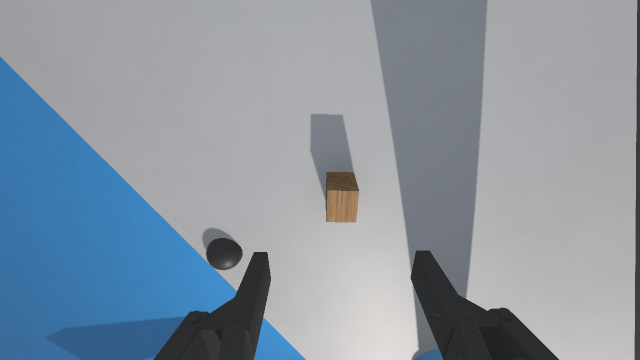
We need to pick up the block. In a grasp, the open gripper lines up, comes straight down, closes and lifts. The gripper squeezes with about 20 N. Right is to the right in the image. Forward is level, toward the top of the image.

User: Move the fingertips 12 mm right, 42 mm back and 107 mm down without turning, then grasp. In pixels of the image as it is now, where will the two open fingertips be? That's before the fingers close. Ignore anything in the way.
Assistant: [304, 214] and [382, 213]

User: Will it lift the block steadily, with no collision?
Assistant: No
